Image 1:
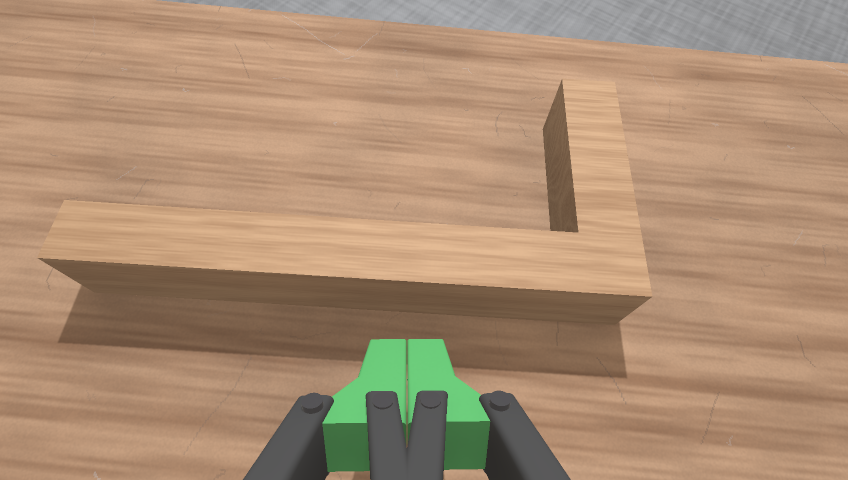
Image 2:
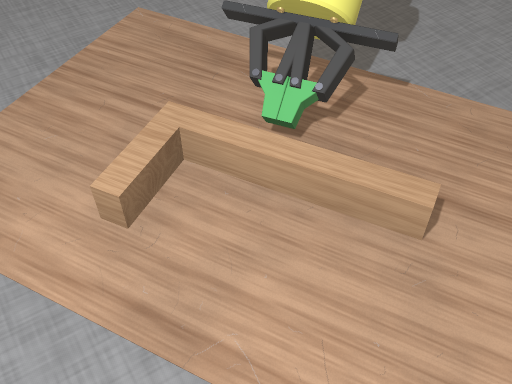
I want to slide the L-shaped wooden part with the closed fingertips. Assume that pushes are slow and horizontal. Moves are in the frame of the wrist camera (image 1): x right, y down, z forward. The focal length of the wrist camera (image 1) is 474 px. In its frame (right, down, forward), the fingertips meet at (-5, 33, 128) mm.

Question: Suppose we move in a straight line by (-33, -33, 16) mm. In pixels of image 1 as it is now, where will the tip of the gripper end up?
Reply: (300, 237)

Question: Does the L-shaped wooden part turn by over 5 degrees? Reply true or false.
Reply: true
